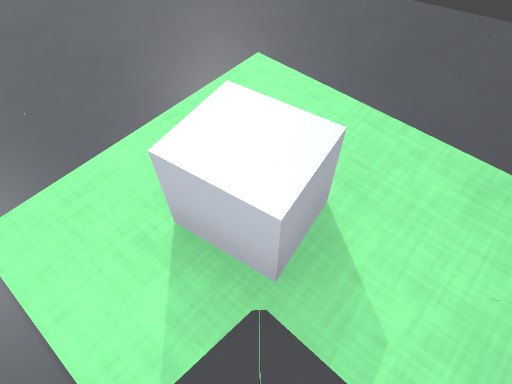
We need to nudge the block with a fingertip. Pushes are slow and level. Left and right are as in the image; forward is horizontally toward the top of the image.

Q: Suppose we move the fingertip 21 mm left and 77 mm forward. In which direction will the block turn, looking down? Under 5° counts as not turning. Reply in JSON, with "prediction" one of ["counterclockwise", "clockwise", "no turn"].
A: {"prediction": "clockwise"}
